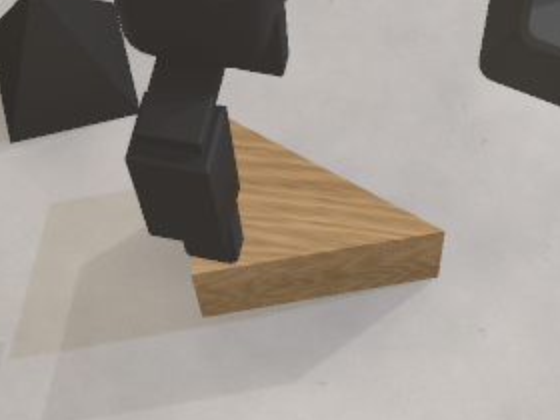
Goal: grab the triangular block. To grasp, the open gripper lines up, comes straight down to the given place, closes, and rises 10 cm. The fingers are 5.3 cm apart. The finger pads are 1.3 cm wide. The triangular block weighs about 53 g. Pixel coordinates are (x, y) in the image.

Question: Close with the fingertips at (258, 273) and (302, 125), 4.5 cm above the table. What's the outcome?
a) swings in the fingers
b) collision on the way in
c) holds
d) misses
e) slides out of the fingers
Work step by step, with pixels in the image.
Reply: Way in: clear.
Between the pads: nothing. They close 0.4 cm short of it.
Answer: d
